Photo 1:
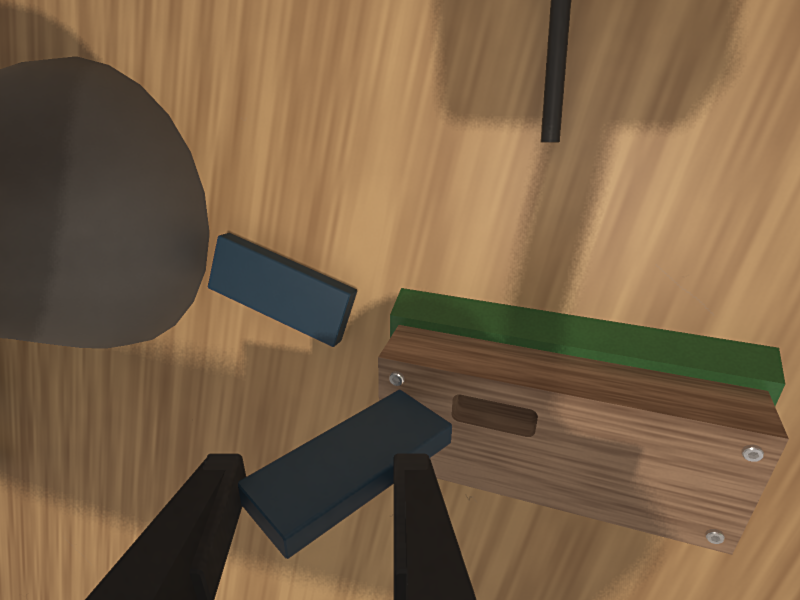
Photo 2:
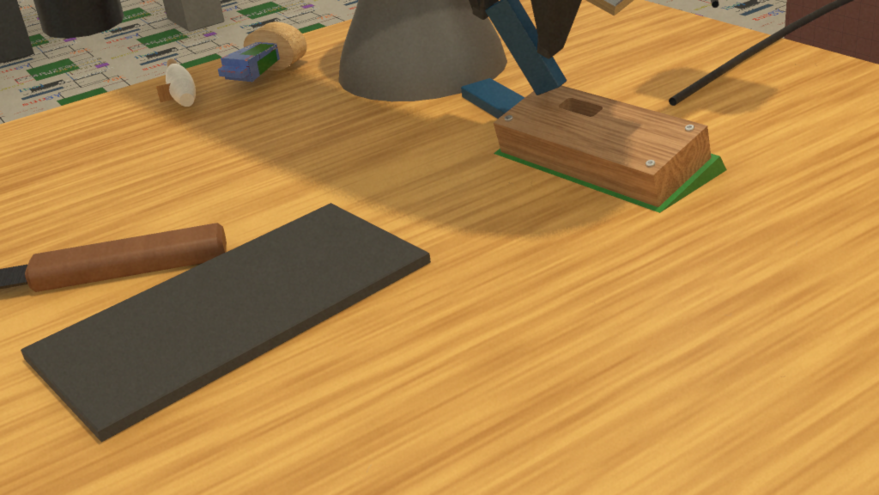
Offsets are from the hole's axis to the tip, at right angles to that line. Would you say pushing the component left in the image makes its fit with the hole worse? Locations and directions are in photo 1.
Yes
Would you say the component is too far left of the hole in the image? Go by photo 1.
Yes
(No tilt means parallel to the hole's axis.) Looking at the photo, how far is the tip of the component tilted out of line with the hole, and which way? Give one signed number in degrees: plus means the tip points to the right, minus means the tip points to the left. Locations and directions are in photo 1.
28°
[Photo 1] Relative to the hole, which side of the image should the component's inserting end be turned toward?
Left
